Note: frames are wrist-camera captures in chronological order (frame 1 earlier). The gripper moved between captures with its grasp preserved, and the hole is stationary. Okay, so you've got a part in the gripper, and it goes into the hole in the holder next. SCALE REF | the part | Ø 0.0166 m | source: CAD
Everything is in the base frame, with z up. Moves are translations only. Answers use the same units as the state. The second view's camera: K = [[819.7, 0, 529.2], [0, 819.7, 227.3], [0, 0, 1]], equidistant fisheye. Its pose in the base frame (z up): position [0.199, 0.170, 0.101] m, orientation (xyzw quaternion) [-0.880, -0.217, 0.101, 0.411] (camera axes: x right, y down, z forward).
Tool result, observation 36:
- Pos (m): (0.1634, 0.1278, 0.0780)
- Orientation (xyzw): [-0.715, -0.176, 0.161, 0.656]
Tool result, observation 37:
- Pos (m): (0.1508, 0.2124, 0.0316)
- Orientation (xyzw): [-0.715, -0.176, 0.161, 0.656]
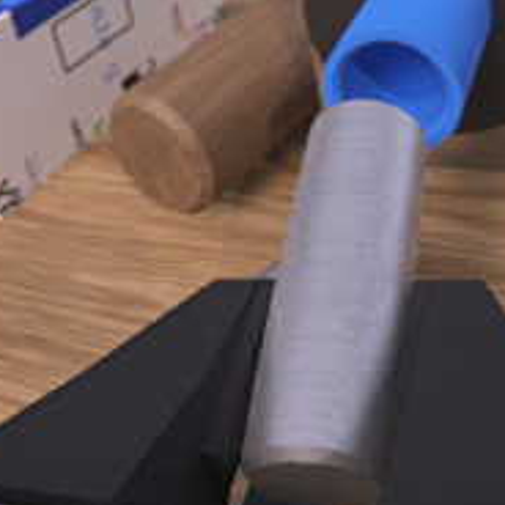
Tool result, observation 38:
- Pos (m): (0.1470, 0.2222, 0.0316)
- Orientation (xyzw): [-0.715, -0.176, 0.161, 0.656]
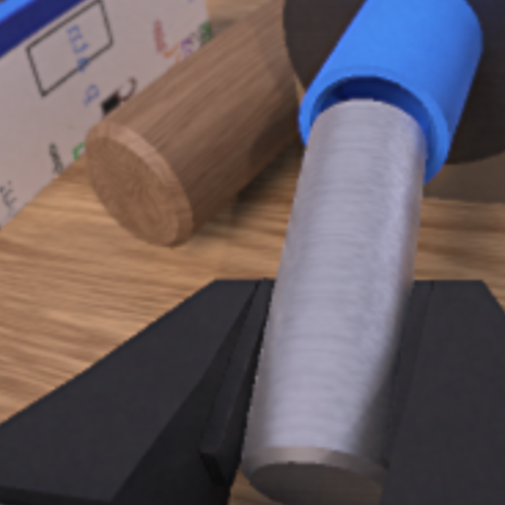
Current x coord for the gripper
0.1470
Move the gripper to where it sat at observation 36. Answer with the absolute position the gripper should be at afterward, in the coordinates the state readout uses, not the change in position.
(0.1634, 0.1278, 0.0780)
